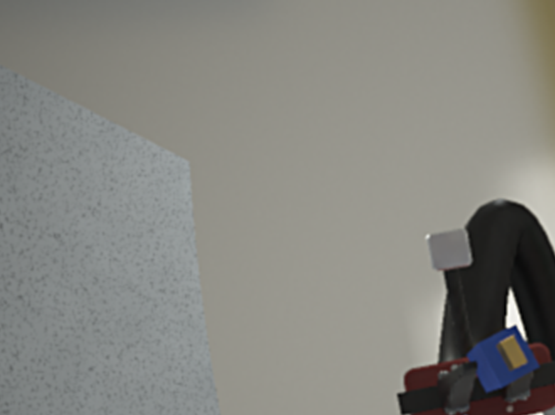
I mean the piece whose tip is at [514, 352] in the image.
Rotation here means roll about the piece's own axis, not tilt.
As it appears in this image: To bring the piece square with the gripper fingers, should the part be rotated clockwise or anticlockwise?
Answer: Clockwise
